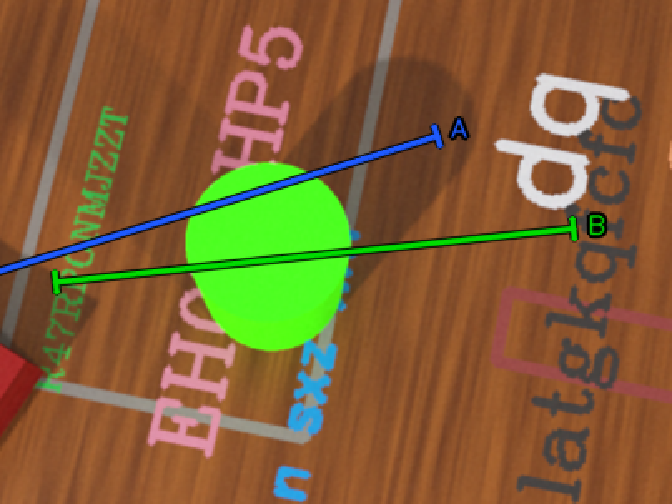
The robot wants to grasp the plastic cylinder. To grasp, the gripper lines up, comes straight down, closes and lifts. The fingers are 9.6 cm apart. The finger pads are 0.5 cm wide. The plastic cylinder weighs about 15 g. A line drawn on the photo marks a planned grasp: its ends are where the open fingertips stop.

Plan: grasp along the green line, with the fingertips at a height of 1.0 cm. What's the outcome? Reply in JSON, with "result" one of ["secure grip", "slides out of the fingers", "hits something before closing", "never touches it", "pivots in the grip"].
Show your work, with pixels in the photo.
Open fingertips: (55, 282) and (573, 228)
Way in: clear.
The fingers overlap it by 1.9 cm from their tips.
Width at the pads: 2.6 cm
Once gripped, the pads press on it head-on.
Weight: about 15 g
Center of mass: (270, 263), 0.2 cm horizontally from the middle of where it's gripped
The pads can hold that.
Answer: {"result": "secure grip"}
